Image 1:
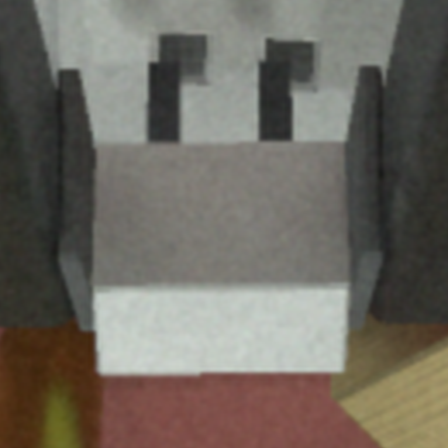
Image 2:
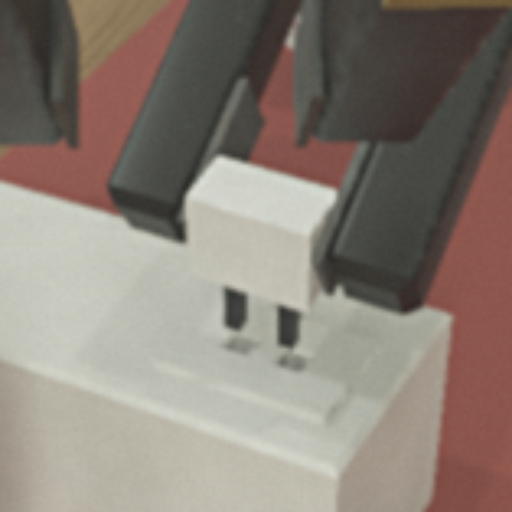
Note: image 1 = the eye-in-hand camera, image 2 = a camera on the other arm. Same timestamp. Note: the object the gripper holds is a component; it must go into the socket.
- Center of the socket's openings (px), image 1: [234, 61]
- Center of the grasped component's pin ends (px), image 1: [219, 73]
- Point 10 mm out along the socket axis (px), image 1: [228, 146]
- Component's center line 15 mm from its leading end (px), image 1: [220, 226]
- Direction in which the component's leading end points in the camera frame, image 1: [0.00, -0.86, 0.51]
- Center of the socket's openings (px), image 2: [266, 350]
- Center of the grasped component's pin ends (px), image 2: [262, 333]
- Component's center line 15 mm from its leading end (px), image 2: [262, 251]
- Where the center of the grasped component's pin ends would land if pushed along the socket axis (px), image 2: [261, 346]
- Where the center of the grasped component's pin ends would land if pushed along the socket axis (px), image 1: [221, 54]

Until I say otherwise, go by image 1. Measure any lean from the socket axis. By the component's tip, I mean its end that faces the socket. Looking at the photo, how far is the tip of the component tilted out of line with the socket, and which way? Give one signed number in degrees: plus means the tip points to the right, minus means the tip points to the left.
-4°

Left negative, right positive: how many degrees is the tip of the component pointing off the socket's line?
-4°

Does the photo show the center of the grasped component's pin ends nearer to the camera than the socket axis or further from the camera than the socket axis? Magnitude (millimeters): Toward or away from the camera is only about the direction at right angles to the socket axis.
0.5 mm nearer

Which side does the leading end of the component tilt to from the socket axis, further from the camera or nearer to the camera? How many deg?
7° nearer

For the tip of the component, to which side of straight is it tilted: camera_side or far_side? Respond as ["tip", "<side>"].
["tip", "camera_side"]
